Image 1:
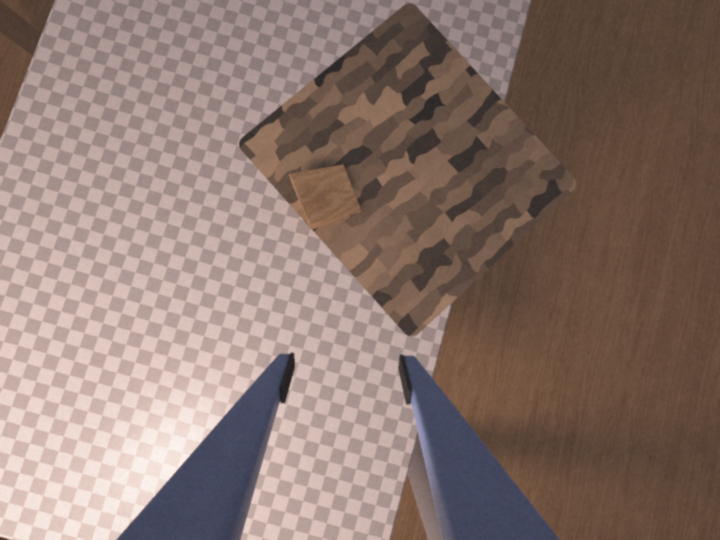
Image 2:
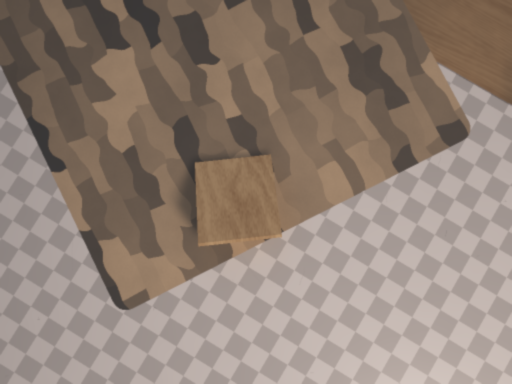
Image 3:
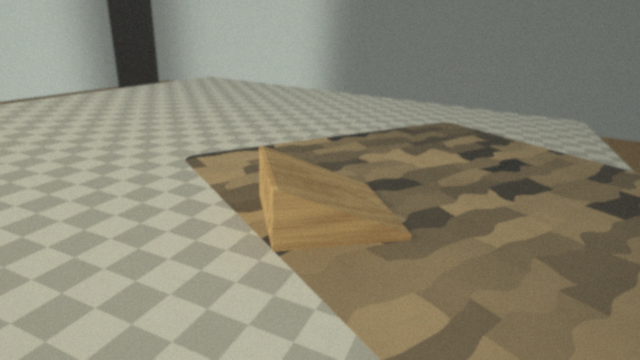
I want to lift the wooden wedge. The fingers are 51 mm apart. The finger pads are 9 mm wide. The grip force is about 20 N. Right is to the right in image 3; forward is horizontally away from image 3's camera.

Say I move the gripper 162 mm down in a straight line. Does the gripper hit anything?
No.
